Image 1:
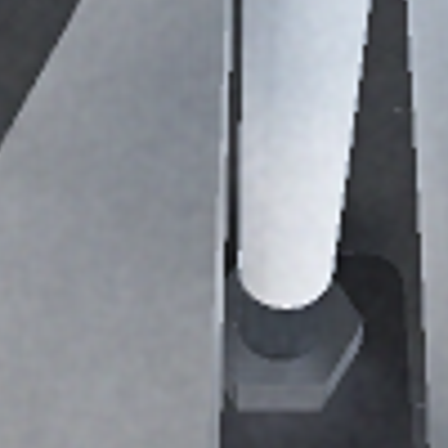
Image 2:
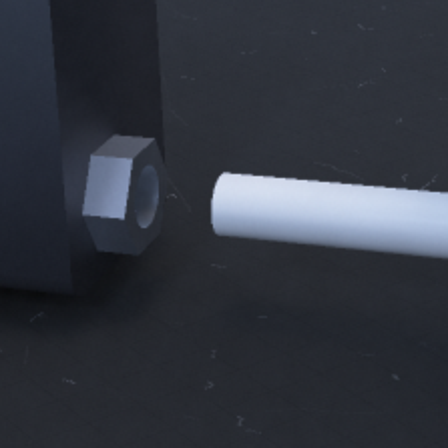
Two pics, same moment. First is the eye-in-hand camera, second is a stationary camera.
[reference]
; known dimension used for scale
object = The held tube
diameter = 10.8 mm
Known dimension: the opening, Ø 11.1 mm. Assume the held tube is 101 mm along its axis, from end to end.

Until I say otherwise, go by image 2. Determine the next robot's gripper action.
It's lined up and straight, so guide it straight in.
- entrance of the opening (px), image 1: (280, 321)
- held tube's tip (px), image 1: (285, 267)
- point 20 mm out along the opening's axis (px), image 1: (287, 241)
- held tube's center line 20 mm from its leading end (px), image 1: (293, 171)
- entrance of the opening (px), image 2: (146, 196)
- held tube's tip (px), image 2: (222, 204)
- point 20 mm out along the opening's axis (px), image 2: (256, 207)
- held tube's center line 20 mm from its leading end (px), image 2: (335, 215)
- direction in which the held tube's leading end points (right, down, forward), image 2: [-0.93, -0.08, 0.35]
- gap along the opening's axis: 14 mm
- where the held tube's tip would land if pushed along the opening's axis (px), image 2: (146, 197)
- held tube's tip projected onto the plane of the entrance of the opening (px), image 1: (281, 320)

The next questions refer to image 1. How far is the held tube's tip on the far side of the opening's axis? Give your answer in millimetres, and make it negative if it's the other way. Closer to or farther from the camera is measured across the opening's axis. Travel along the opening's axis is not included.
0
